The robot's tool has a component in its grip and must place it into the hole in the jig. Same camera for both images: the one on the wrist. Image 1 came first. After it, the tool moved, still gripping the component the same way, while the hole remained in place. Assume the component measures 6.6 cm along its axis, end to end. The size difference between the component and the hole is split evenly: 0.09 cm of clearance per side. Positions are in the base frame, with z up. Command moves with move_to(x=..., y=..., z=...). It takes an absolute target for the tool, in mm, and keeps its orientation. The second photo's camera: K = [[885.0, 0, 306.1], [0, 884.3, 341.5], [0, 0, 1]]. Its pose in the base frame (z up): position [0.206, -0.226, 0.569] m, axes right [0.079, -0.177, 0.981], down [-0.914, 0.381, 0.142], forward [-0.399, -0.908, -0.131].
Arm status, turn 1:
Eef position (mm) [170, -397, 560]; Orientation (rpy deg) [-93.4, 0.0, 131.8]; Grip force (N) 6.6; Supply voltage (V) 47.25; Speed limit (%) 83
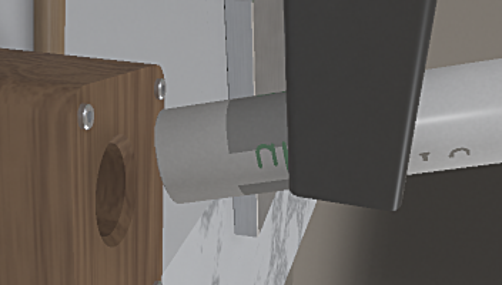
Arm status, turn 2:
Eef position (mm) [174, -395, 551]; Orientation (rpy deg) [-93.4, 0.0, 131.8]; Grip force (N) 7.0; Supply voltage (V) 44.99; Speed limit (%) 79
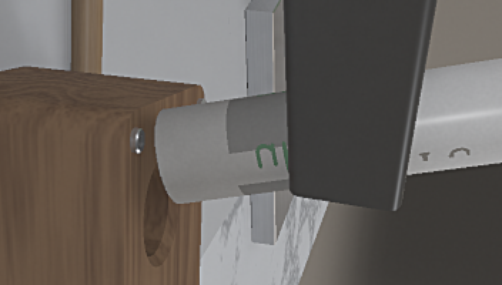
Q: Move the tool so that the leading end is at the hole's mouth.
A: move_to(x=159, y=-408, z=545)
